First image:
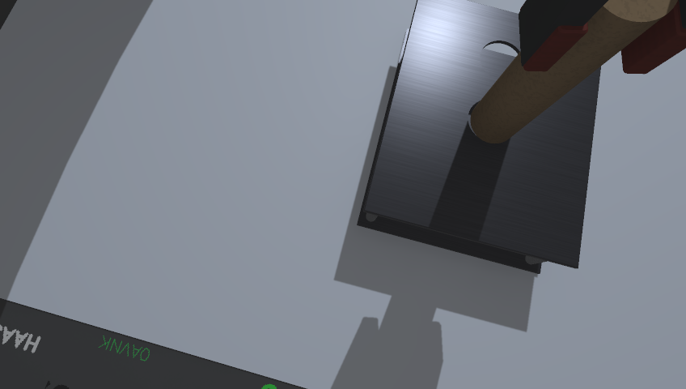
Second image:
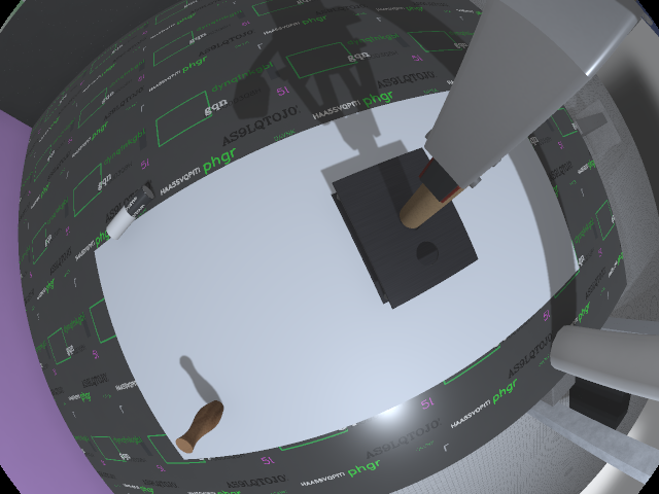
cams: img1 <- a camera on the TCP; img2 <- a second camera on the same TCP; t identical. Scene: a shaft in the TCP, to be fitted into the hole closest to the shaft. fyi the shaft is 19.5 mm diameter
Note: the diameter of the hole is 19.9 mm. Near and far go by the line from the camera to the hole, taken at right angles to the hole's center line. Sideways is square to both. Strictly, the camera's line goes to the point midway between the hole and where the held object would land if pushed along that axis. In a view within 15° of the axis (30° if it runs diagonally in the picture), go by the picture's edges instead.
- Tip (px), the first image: (493, 121)
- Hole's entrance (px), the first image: (490, 120)
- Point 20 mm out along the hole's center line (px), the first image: (510, 99)
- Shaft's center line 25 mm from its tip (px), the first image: (516, 98)
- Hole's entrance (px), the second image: (411, 219)
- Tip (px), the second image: (411, 216)
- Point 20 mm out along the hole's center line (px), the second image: (420, 213)
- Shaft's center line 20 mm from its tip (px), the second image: (420, 207)
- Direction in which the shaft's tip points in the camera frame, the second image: [0.00, 0.19, 0.98]
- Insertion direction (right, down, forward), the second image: [-0.01, 0.10, 0.99]
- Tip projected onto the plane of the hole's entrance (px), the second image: (410, 217)
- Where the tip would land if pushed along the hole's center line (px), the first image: (490, 124)
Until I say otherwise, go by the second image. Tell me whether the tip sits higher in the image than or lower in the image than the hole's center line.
Higher
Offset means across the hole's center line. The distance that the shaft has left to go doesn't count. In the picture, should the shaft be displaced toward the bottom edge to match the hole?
Yes
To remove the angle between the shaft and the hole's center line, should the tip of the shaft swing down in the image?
No
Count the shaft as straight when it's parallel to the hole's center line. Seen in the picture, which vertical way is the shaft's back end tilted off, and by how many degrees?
Up, 5.0°
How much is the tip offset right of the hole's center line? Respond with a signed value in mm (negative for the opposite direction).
-1.0
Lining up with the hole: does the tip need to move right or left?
Right
